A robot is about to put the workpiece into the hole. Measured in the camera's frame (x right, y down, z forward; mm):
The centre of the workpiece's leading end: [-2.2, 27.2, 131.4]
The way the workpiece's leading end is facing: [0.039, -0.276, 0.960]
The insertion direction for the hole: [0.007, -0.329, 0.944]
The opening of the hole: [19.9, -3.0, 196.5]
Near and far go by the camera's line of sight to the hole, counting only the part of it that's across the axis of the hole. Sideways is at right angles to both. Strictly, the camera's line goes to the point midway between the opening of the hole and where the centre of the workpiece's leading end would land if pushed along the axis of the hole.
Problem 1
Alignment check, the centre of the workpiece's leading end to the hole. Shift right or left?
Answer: Right
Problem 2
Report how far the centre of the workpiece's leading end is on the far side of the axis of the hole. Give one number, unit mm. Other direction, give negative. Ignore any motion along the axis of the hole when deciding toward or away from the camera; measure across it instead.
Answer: 4.4
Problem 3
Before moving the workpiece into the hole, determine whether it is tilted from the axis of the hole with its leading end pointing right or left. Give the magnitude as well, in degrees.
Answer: Right, 1°
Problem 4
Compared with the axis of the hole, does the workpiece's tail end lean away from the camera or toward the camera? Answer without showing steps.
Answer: Toward
